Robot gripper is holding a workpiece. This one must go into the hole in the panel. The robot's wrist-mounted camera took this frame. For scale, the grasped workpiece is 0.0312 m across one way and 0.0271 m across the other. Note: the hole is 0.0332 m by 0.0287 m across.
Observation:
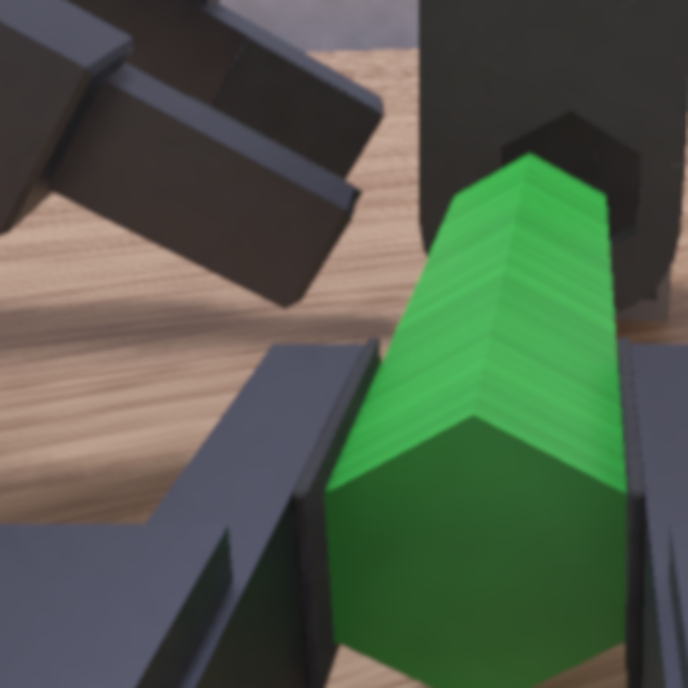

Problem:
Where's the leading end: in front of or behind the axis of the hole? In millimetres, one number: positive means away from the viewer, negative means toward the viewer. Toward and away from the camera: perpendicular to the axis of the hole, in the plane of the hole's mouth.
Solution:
3.7

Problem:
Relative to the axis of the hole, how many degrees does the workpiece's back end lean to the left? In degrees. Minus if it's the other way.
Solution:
-1

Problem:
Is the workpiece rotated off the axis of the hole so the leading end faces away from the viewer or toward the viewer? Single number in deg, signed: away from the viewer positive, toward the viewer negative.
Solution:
1

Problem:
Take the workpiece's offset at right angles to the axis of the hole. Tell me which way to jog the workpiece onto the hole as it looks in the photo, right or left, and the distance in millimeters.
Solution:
Right, 5.6 millimeters

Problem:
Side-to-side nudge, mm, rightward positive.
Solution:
5.6 mm

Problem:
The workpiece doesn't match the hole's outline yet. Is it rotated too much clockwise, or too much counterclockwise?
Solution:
It's rotated too much counterclockwise.

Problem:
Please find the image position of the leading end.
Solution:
(530,237)

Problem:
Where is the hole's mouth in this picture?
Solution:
(568,191)

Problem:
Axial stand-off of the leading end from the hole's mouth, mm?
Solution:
20.6 mm

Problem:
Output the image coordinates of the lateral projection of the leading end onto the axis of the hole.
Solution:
(564,223)

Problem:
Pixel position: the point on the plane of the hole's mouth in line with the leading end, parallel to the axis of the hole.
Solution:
(537,204)
